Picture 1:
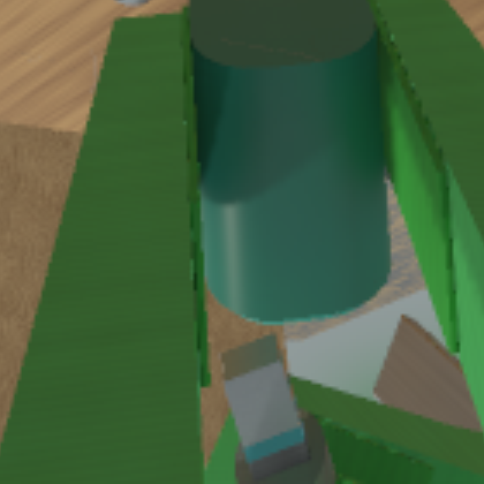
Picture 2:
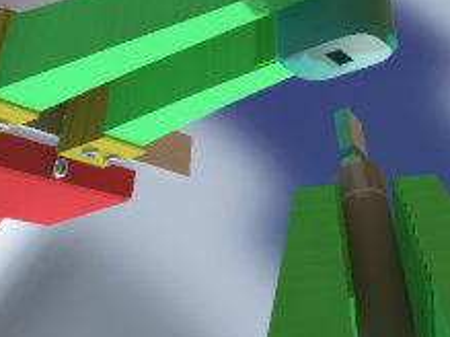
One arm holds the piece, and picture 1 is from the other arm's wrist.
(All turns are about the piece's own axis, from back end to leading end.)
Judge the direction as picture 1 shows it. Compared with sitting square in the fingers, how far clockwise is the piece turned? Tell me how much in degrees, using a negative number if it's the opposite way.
+28

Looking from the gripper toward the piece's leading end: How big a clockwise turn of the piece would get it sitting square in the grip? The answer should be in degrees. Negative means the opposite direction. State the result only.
+28

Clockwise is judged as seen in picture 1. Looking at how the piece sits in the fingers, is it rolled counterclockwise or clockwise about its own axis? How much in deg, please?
clockwise, 28 degrees

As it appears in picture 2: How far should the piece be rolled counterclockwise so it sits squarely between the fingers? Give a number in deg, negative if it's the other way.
-28
